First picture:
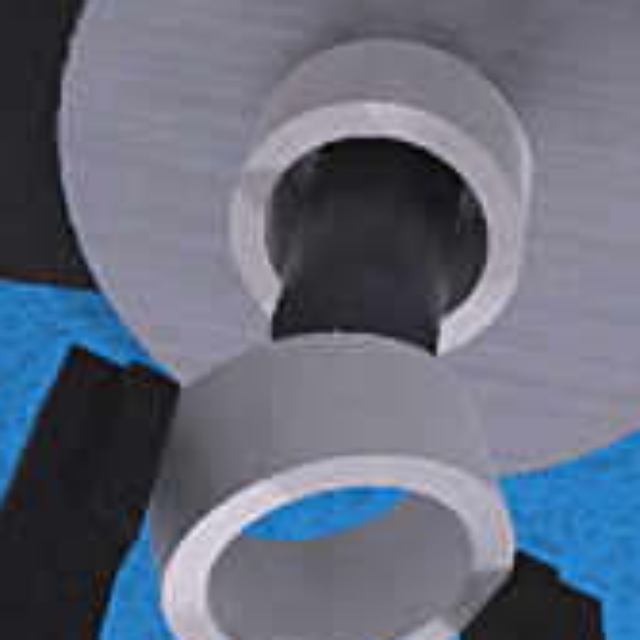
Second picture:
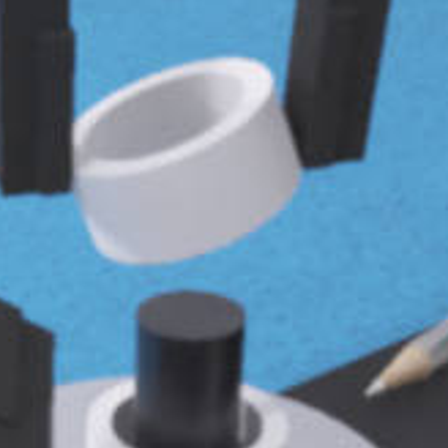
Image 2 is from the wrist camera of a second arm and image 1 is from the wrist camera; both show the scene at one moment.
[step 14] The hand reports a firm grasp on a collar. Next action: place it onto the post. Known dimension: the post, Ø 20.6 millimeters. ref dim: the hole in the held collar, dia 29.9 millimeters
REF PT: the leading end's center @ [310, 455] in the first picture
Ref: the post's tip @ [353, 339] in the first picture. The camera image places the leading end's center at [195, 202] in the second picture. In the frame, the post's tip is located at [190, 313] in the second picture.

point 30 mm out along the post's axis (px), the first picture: [320, 492]
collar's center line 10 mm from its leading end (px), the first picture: [327, 521]
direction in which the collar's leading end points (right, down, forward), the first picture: [-0.22, -0.78, 0.59]
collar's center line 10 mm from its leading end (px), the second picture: [177, 155]
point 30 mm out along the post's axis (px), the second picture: [196, 160]
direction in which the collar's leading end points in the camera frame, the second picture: [0.38, 0.77, 0.51]
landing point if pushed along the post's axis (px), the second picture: [191, 305]
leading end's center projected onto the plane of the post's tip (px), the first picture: [334, 353]
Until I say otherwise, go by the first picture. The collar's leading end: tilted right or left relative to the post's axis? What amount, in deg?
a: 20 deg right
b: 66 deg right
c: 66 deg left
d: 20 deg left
d
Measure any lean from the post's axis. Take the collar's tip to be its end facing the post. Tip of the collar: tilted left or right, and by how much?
Left by 20°
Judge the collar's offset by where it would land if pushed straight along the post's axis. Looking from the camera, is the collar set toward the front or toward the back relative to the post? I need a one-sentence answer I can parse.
It is set toward the back.
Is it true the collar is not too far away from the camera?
No
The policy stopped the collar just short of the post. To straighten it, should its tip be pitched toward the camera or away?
Its tip should be pitched away from the camera.
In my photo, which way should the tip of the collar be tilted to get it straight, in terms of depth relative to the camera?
Away from the camera
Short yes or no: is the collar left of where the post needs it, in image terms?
Yes
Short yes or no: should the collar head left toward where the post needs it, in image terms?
No
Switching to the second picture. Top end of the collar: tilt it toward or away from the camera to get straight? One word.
away
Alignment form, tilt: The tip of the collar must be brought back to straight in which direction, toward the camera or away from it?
The tip must be brought back 6° toward the camera.
